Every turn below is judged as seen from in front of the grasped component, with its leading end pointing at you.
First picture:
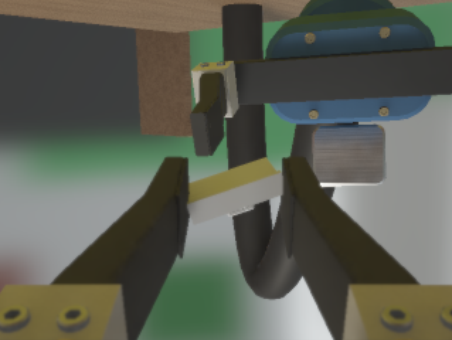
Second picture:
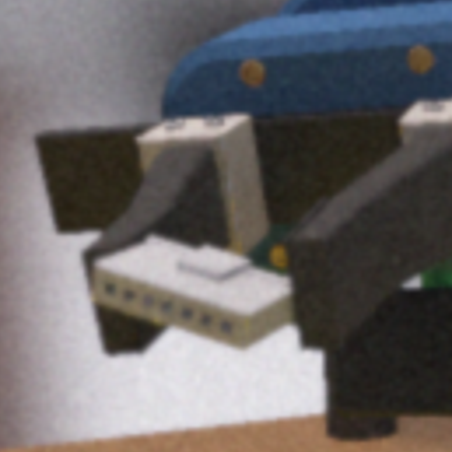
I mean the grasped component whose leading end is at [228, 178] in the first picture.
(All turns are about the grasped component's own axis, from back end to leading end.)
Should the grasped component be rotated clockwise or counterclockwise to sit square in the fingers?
counterclockwise
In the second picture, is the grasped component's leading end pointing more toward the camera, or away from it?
toward
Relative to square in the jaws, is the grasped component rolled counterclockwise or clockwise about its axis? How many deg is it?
clockwise, 17°
